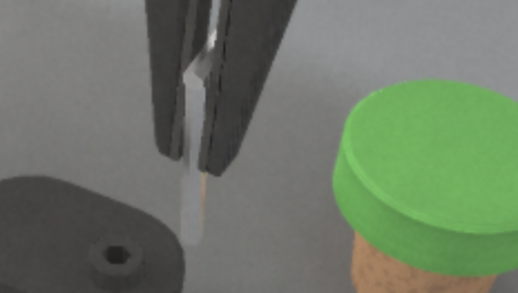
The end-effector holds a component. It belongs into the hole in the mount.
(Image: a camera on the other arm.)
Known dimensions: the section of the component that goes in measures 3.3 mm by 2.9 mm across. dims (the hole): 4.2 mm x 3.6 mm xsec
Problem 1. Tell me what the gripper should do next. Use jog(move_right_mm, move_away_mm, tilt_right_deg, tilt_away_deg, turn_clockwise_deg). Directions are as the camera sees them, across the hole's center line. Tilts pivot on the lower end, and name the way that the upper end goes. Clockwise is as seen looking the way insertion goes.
jog(-10.7, -3.3, 4, 6, -4)

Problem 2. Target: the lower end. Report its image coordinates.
(191,238)

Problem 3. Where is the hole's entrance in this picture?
(117,253)

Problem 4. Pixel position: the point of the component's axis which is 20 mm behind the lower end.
(195,148)

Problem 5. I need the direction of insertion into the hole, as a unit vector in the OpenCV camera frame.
[-0.02, 0.74, 0.67]

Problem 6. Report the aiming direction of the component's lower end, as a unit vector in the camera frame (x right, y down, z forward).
[0.06, 0.68, 0.73]

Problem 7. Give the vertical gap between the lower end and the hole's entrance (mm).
1.8

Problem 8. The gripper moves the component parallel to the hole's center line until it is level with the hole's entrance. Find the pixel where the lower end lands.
(190,246)

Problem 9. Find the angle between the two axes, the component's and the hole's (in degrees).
7
